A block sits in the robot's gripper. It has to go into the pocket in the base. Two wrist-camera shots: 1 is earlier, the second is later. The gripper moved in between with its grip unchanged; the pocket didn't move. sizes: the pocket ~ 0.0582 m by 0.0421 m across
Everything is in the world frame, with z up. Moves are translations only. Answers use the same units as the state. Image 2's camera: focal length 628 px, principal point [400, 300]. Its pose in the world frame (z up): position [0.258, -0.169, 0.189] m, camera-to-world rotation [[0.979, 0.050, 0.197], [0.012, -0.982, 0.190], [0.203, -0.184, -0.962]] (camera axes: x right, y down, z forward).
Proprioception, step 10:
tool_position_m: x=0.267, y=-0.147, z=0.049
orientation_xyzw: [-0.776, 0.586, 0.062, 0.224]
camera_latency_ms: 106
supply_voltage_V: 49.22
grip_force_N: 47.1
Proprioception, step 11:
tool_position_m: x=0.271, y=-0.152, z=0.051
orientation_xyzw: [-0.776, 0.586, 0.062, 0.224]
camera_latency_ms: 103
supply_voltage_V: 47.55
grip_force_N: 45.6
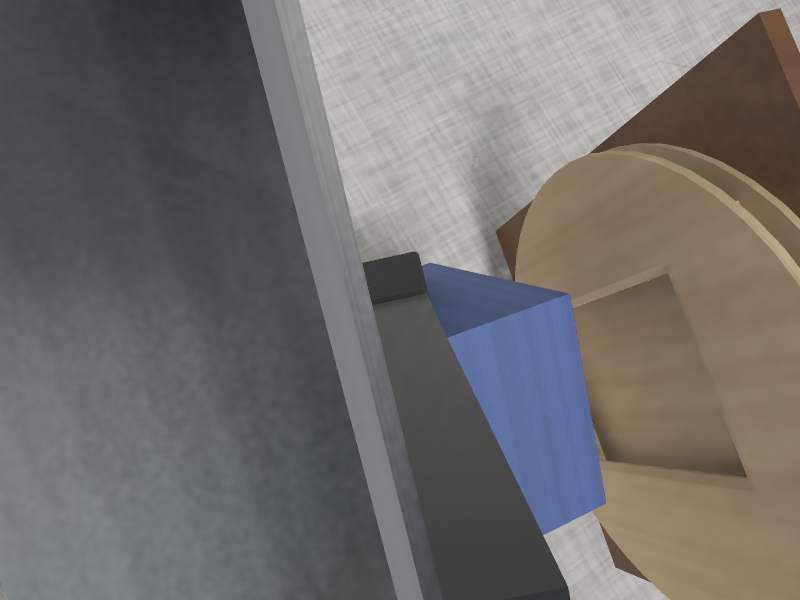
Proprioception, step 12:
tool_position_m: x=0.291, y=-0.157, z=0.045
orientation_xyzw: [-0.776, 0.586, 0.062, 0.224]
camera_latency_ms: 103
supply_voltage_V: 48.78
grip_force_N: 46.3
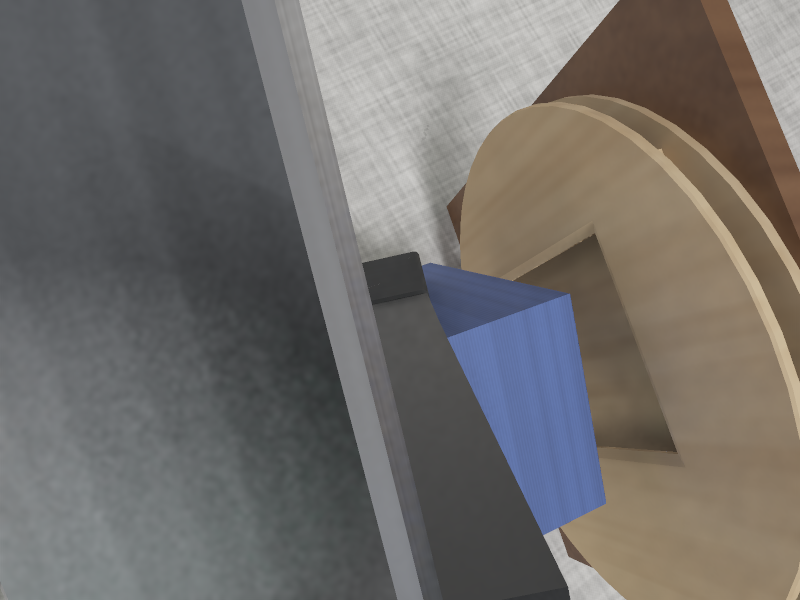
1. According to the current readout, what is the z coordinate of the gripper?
0.045
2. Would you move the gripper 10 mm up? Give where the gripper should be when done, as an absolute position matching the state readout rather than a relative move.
x=0.291, y=-0.157, z=0.055
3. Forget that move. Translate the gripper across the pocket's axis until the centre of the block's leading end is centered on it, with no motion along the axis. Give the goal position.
x=0.292, y=-0.159, z=0.044
